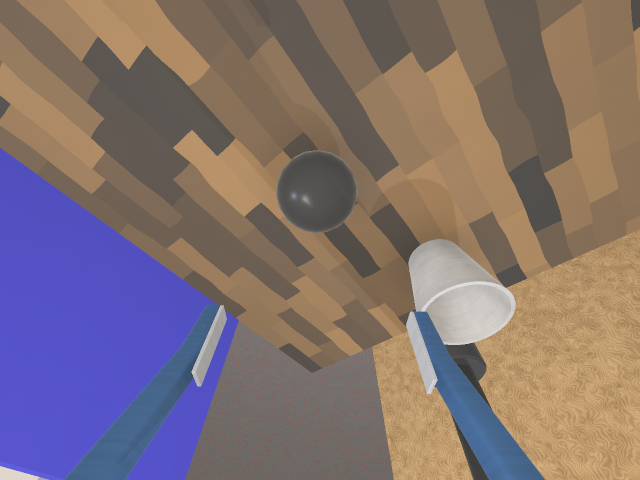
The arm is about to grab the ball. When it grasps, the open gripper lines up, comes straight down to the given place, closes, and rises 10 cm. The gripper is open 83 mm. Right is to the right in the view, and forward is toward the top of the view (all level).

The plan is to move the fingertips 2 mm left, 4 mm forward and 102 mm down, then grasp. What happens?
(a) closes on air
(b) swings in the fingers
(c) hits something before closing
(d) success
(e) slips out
e

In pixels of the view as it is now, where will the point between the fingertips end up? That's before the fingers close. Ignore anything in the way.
[317, 207]

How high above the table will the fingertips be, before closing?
66 mm
